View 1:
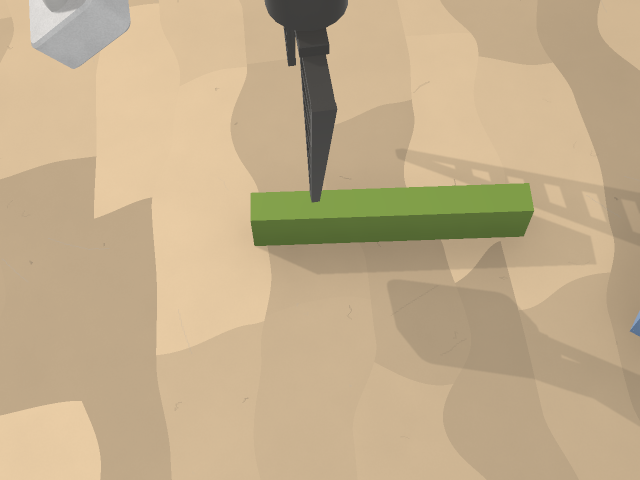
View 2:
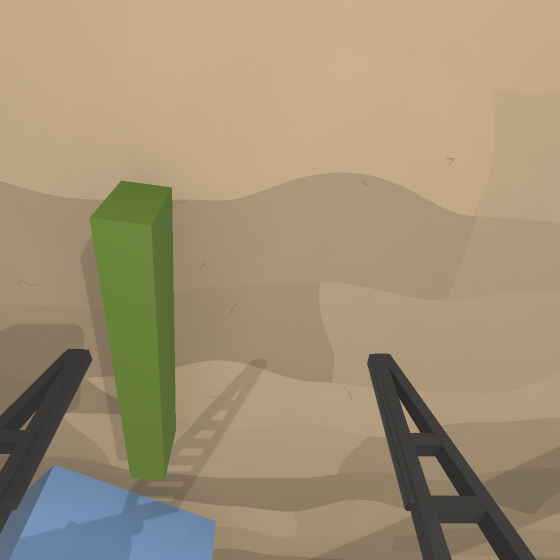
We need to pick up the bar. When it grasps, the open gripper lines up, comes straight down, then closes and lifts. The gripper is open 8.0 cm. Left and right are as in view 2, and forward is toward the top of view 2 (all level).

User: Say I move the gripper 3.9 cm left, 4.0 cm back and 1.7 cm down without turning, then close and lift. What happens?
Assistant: The fingers miss it, and close on air.

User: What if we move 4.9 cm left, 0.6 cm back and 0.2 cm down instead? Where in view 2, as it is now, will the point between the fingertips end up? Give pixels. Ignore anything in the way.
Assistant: (69, 365)

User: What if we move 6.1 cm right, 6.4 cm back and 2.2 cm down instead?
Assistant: (386, 417)

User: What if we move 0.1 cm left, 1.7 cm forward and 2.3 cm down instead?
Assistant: (231, 263)

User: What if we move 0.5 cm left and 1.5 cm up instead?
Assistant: (206, 401)

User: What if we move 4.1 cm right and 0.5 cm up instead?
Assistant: (376, 368)

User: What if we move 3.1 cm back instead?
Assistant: (238, 419)
